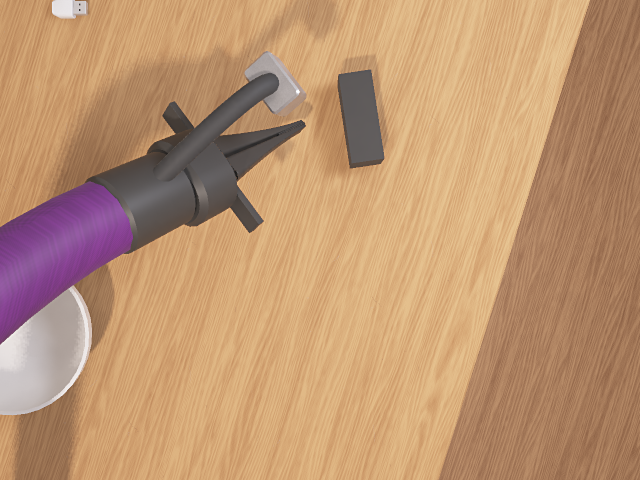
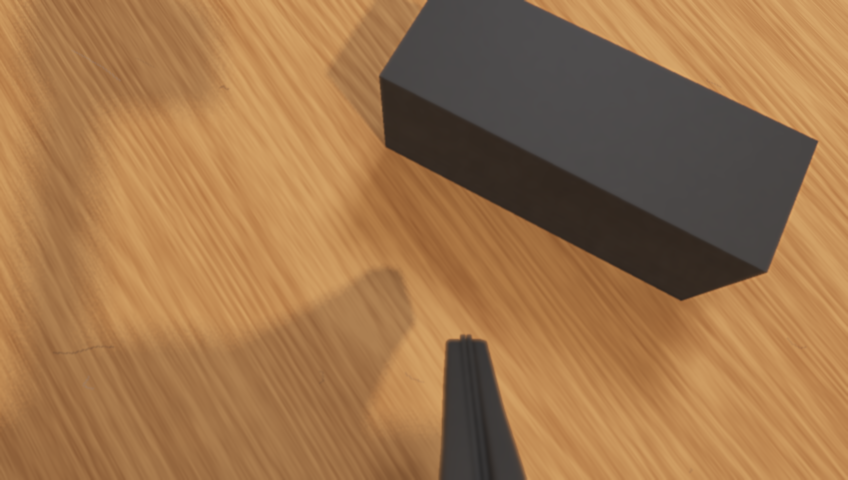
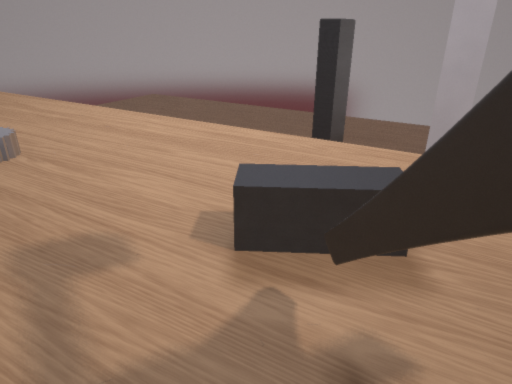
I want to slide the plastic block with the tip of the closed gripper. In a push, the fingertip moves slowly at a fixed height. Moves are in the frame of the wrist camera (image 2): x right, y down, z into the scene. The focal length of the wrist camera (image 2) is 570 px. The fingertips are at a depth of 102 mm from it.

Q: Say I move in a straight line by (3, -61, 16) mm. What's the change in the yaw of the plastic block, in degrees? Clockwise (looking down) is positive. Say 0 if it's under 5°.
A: 26

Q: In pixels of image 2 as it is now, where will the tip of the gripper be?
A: (472, 48)

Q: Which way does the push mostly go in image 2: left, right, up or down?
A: up

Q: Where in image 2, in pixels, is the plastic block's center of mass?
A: (573, 144)
